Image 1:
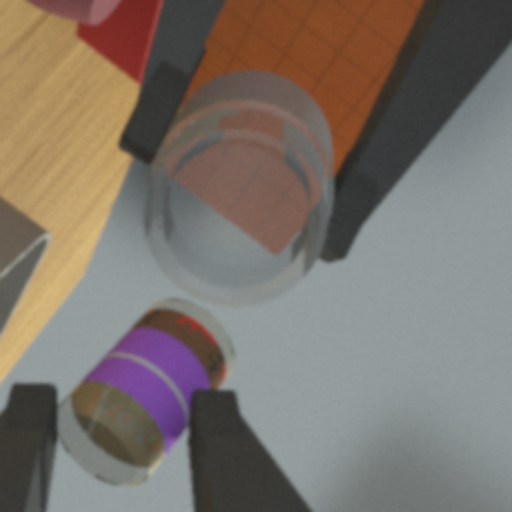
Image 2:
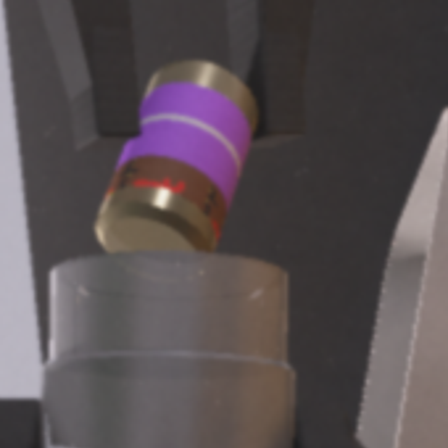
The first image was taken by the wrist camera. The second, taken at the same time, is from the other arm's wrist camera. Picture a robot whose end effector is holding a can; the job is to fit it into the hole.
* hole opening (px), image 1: x=234, y=223
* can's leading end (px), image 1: x=193, y=337
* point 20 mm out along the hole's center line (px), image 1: x=226, y=261
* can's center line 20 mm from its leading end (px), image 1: x=146, y=391
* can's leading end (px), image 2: x=150, y=250
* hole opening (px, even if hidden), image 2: x=169, y=277
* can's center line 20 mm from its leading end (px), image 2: x=179, y=171
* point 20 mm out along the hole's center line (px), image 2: x=172, y=161
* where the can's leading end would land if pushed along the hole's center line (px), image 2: x=149, y=302
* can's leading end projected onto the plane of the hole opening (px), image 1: x=198, y=316

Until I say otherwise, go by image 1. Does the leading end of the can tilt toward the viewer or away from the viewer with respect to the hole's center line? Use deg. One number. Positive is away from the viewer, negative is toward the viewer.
-17

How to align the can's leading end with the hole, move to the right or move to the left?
right

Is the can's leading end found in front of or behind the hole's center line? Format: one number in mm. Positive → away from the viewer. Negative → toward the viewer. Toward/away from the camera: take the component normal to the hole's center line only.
24.1

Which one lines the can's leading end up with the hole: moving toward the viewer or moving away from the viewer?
toward

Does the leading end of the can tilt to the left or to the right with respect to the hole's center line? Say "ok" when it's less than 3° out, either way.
right

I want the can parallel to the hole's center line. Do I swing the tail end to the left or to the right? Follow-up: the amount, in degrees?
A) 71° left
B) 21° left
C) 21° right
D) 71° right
C

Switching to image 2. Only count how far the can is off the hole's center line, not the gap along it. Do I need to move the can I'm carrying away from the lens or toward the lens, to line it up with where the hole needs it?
I need to move it toward the lens.

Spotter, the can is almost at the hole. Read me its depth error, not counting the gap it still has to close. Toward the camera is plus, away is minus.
-24.1 mm

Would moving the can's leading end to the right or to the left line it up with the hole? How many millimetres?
3.6 mm right

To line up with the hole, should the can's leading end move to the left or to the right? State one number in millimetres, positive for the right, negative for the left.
3.6
